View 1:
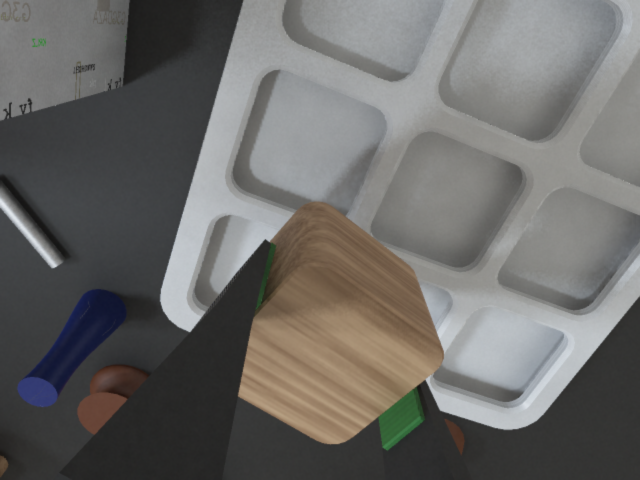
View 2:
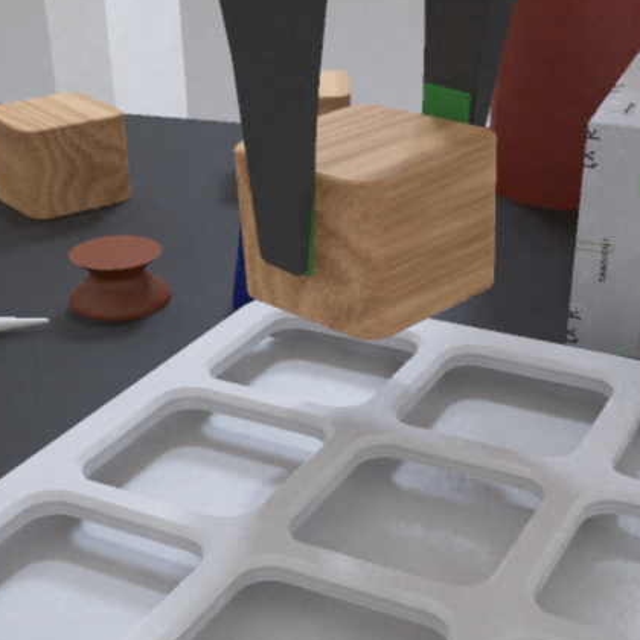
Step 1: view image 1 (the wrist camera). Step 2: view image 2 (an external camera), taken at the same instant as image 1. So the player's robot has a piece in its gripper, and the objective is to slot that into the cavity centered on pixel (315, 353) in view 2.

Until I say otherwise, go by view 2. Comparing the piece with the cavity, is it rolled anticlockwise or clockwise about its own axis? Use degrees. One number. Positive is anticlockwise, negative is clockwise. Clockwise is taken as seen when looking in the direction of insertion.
-18
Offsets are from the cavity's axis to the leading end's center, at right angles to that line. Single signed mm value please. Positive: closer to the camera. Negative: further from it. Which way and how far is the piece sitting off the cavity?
32.0
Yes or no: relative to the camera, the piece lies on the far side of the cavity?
No
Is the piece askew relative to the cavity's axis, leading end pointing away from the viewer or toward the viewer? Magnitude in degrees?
0 deg
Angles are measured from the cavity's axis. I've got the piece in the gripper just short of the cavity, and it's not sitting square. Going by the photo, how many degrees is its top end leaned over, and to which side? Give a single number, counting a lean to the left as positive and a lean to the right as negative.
2°
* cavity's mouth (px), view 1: (257, 281)
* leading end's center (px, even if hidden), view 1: (323, 285)
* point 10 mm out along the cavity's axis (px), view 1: (254, 292)
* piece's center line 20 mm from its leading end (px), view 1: (324, 319)
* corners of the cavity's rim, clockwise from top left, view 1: (217, 210), (333, 252), (292, 342), (186, 308)
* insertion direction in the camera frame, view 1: [0.01, -0.41, 0.91]
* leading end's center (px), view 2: (370, 287)
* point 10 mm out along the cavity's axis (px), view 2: (315, 324)
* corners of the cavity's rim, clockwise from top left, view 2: (197, 371), (283, 307), (427, 337), (353, 408)
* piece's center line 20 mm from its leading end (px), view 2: (367, 218)
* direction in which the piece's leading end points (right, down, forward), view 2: [0.05, 0.85, 0.53]
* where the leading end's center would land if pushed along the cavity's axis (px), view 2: (369, 401)
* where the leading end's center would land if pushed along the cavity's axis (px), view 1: (323, 243)
